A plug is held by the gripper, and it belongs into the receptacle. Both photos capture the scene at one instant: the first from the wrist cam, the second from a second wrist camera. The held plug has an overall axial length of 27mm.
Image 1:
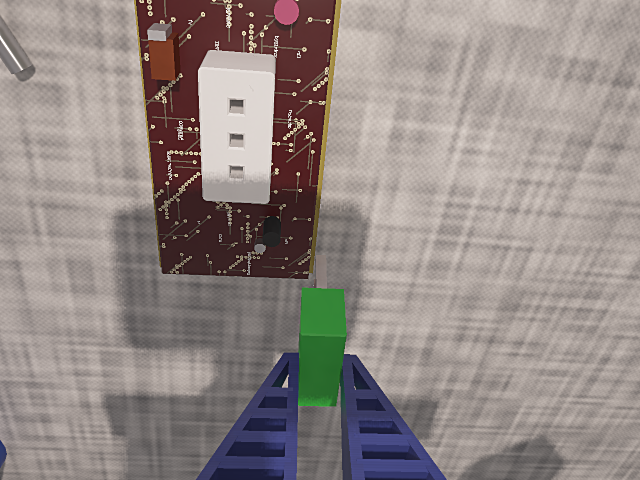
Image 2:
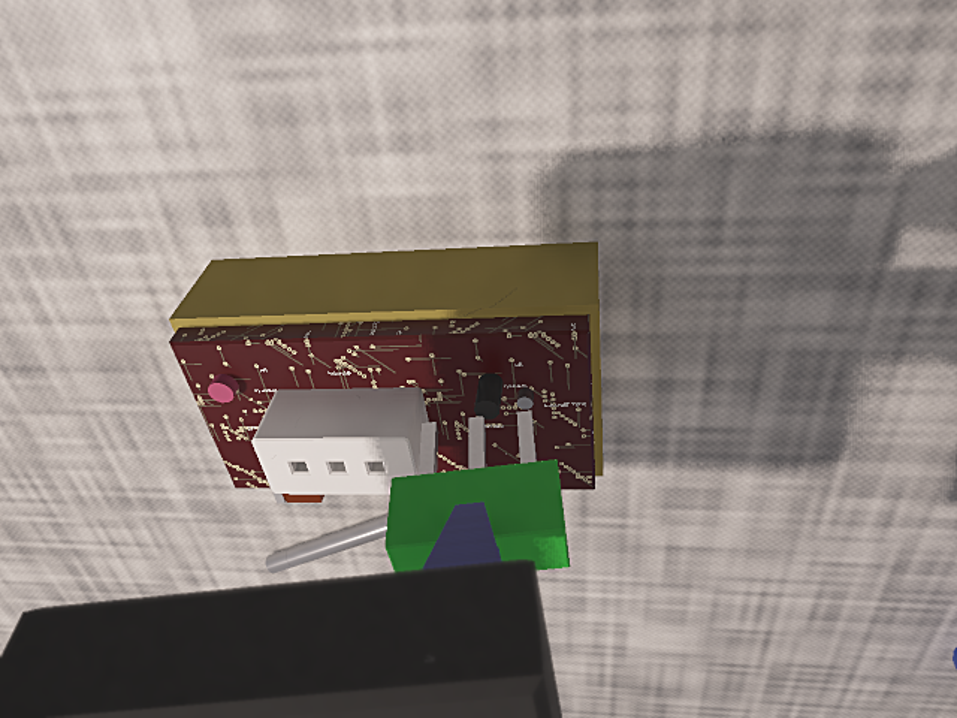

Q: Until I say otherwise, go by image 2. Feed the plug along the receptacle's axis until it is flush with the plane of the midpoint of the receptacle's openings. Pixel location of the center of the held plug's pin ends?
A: (483, 384)
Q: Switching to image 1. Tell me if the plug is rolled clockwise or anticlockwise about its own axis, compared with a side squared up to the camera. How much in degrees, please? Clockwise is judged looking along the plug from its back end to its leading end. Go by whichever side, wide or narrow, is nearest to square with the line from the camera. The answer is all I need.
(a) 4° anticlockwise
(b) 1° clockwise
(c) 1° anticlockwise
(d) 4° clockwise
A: d
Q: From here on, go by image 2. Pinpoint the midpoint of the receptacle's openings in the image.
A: (337, 468)
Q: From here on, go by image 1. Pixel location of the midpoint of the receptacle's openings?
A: (236, 141)
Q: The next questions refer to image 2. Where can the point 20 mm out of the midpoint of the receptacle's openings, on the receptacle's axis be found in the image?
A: (309, 549)
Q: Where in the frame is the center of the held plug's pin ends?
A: (477, 422)
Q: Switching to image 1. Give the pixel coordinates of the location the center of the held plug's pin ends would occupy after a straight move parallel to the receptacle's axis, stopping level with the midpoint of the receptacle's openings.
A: (316, 259)
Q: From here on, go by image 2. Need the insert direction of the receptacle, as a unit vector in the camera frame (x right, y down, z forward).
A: [0.11, -0.62, 0.77]
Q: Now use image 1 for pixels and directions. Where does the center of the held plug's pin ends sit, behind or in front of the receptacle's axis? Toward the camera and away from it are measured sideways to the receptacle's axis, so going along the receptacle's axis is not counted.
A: behind
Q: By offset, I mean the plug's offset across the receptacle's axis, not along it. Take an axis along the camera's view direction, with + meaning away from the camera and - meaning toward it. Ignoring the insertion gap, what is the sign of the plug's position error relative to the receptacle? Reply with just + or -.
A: +
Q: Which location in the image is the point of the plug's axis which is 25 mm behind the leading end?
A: (319, 365)
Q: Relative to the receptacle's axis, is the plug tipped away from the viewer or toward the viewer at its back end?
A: away
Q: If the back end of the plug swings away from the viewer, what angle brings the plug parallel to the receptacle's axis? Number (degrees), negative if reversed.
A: -7
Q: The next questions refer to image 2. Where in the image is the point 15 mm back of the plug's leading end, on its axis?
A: (478, 491)
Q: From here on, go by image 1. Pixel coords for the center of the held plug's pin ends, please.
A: (318, 282)
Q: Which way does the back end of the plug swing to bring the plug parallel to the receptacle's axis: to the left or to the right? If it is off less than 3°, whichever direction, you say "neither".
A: neither
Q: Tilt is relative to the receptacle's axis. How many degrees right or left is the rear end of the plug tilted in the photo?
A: 2° left.
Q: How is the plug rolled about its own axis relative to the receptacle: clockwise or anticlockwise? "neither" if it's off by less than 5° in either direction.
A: neither
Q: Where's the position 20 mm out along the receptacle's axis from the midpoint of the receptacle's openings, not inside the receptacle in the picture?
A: (228, 181)
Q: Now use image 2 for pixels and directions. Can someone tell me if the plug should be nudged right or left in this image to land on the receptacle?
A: It should be nudged left.
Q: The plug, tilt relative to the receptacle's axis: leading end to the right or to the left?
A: left
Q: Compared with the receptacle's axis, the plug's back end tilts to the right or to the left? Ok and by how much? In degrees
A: right, 7°
